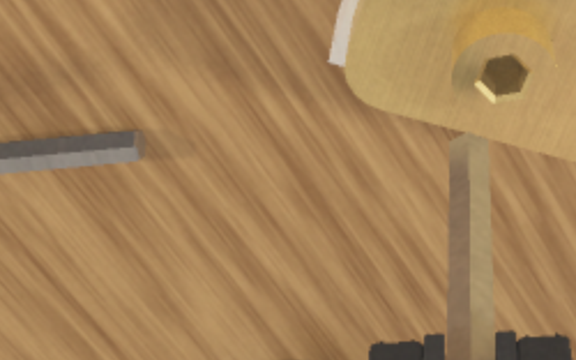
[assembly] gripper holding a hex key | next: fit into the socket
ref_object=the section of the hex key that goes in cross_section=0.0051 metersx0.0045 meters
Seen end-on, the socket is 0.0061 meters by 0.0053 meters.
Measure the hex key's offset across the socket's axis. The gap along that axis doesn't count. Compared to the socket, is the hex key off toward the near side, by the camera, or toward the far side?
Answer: Toward the far side, 4.5 mm.
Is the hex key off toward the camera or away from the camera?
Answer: away from the camera
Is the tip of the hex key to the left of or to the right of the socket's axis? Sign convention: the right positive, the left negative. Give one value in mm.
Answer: -4.5
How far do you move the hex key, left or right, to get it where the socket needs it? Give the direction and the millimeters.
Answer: 4.5 mm right
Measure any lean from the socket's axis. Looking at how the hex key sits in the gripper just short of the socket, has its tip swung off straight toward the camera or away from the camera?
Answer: Its tip has swung 3.9° toward the camera.
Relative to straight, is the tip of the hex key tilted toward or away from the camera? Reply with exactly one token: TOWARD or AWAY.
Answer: TOWARD
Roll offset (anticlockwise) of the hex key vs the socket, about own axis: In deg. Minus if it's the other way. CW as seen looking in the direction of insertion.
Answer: 19.7
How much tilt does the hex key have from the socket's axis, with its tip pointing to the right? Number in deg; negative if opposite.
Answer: 0.4
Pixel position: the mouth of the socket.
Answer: [504, 79]
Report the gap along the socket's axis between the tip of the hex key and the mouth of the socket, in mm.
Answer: 7.2 mm
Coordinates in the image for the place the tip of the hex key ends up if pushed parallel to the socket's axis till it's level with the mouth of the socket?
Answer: [468, 112]
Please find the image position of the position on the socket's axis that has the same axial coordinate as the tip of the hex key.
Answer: [506, 113]
